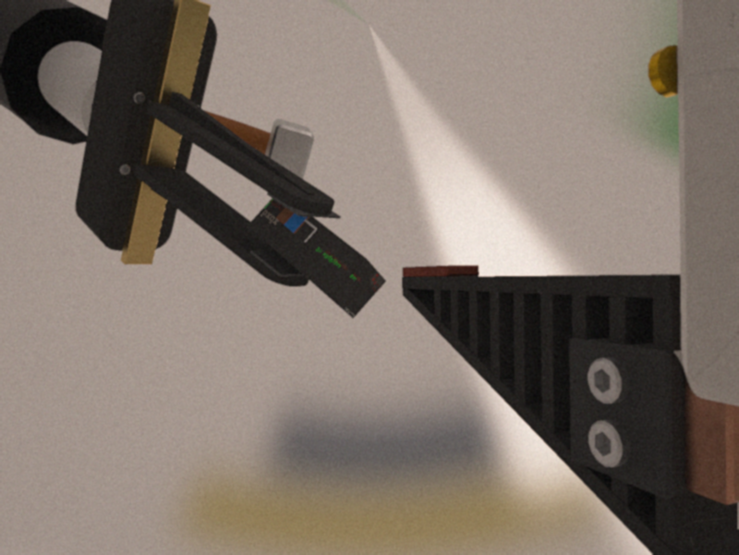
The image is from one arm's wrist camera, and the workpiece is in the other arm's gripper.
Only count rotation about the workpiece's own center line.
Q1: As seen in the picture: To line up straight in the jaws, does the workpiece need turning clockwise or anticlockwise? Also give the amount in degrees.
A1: 31 degrees anticlockwise

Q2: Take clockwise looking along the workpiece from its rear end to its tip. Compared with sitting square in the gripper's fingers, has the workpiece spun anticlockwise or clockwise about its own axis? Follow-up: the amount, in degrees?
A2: 31 degrees anticlockwise

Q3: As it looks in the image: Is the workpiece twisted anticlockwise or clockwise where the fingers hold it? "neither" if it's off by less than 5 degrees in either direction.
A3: clockwise

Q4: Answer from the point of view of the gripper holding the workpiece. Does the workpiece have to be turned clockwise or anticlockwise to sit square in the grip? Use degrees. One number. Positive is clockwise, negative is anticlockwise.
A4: +31
